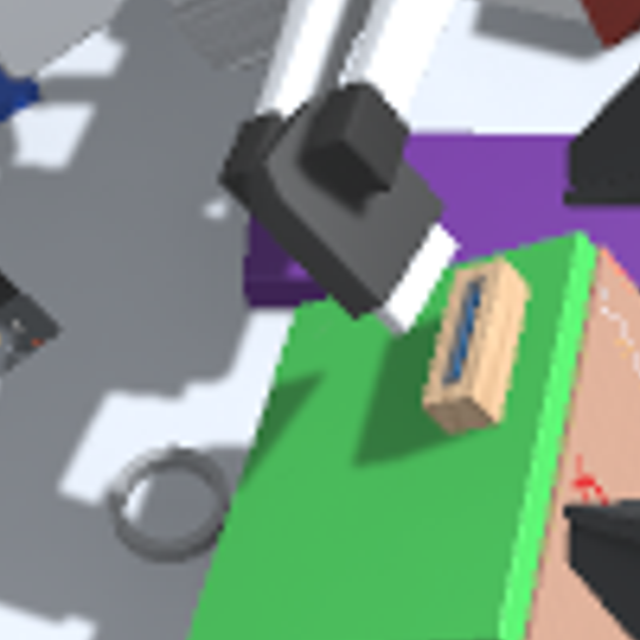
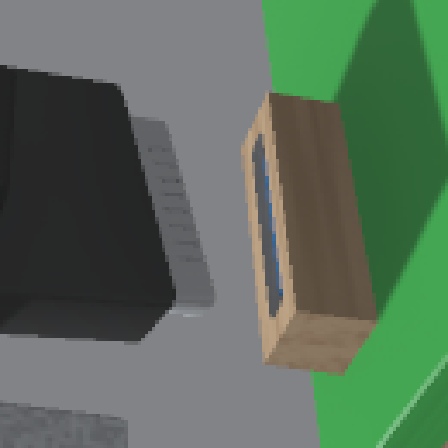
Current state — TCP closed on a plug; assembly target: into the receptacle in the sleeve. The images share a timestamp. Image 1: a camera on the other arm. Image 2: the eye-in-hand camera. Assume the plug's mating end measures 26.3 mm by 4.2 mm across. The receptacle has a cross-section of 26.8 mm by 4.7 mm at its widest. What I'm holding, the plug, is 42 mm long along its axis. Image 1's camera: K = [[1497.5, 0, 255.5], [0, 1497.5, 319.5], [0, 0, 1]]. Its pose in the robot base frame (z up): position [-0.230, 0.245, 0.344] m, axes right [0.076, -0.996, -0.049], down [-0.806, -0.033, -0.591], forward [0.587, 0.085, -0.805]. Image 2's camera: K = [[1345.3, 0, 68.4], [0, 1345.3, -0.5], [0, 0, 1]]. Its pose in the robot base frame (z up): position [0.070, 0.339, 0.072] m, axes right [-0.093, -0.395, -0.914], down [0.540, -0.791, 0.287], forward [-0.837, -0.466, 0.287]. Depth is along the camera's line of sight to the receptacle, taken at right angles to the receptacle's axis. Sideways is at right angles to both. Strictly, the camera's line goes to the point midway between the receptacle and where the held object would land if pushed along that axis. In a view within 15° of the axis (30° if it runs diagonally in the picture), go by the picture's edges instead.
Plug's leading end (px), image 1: (427, 289)
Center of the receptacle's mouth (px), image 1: (463, 330)
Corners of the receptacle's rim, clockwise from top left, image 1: (466, 280), (486, 274), (460, 384), (439, 388)
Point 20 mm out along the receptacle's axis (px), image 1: (406, 268)
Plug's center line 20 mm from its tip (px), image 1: (357, 216)
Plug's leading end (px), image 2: (182, 213)
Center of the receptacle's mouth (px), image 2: (266, 221)
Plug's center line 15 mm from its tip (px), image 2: (74, 201)
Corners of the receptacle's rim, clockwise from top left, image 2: (262, 128), (283, 302), (270, 324), (251, 150)
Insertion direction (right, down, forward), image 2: [0.98, 0.17, 0.14]
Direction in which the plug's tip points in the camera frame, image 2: [0.88, 0.16, 0.44]
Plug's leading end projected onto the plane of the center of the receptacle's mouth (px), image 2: (271, 227)
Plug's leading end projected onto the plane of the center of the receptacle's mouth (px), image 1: (459, 324)
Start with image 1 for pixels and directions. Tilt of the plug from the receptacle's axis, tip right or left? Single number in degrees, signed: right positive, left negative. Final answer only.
1
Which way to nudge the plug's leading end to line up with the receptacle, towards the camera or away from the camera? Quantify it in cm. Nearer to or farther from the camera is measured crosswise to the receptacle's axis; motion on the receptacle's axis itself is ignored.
0.23 cm towards
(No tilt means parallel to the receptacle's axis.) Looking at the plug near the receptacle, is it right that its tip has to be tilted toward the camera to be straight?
No
